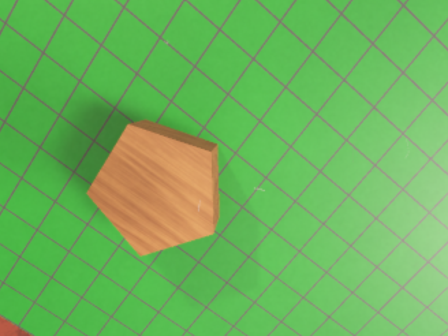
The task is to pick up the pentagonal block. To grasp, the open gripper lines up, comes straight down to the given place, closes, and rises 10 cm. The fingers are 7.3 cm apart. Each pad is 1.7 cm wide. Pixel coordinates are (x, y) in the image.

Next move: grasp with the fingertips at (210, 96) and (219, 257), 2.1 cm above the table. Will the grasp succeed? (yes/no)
yes
